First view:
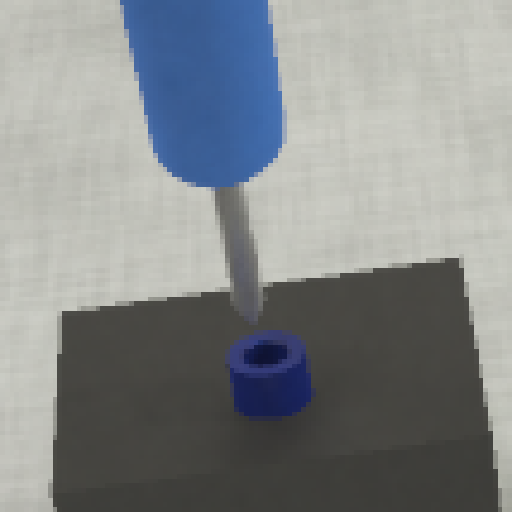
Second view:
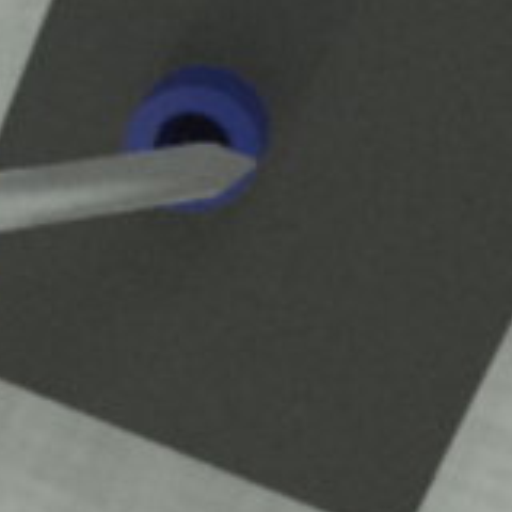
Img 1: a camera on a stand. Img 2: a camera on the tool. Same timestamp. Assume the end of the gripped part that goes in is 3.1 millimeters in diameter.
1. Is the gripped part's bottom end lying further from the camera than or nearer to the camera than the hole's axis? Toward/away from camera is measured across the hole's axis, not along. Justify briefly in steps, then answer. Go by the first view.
The first view: tip at (253, 323), hole at (266, 353)
The second view: tip at (252, 163), hole at (191, 149)
Let g be the gap along the axis, d the offset away from the first view's camera, and s the offset to the right in the first view
s ≈ -0.7 mm
In the first view it looks 3.0 mm out along the axis: 0.84 g + 0.54 d = 3.0
In the second view it looks 3.5 mm across the axis (right is positive): 0.99 d + 0.14 s = 3.5
Solving: g = 1.2 mm, d = 3.6 mm
Final answer: further

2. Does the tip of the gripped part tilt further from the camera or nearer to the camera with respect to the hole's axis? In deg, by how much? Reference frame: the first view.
27 degrees further
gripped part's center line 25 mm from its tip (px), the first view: (227, 182)
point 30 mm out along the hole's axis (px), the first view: (219, 77)
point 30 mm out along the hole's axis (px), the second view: (111, 300)
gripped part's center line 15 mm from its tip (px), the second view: (102, 185)
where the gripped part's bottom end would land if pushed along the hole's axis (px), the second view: (255, 157)
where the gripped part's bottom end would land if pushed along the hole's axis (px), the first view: (255, 334)

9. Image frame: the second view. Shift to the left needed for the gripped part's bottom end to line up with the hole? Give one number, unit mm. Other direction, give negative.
+3.5

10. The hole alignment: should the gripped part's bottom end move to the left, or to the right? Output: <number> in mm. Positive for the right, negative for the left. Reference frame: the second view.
-3.5
